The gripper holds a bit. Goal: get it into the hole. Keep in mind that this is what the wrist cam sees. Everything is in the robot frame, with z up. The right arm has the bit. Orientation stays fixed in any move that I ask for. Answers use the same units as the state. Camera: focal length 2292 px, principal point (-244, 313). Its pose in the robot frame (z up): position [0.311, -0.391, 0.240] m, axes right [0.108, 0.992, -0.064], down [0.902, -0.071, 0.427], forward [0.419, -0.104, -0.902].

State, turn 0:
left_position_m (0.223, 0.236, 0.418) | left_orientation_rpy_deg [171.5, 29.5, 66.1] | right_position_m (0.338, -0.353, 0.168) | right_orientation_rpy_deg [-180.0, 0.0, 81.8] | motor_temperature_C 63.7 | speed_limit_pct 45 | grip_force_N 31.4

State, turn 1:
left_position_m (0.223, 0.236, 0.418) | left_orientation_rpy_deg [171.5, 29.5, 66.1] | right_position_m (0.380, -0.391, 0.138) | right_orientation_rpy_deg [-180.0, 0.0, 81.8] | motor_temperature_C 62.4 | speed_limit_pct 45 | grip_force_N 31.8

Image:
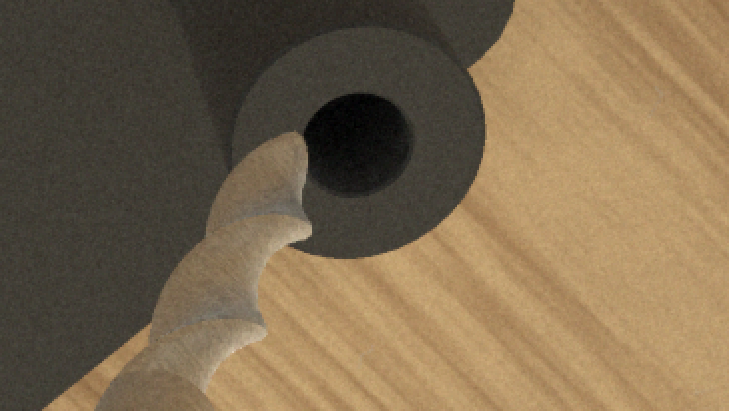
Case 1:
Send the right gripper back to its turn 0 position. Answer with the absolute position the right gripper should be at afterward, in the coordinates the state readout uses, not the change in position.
(0.338, -0.353, 0.168)

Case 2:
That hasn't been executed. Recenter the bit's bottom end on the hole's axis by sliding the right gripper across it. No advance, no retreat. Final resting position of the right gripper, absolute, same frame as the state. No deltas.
(0.382, -0.384, 0.138)
